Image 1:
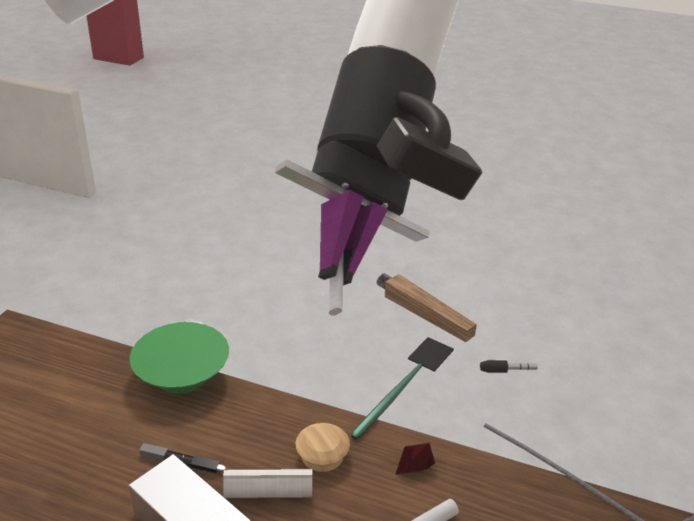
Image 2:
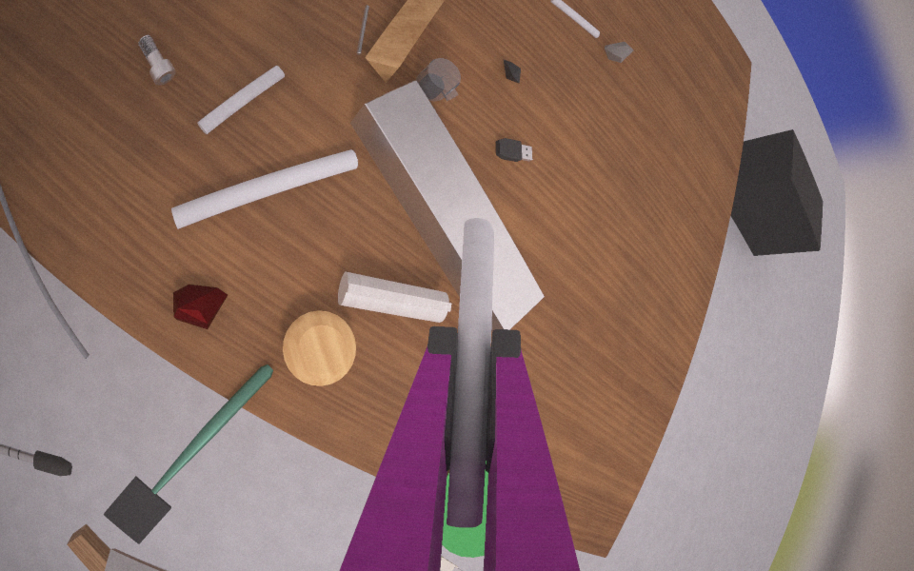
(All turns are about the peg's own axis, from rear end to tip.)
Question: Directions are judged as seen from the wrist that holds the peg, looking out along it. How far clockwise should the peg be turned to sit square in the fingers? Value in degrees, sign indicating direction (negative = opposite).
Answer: 14
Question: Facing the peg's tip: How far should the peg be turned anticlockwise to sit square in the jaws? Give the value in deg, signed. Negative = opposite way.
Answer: 14
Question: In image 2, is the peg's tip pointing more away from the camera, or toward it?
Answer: away
